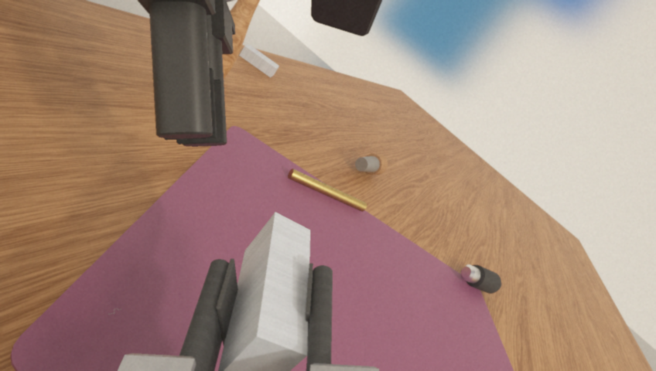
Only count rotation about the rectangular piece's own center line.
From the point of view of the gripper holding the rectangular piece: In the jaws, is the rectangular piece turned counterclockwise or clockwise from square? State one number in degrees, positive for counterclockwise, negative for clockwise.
-31
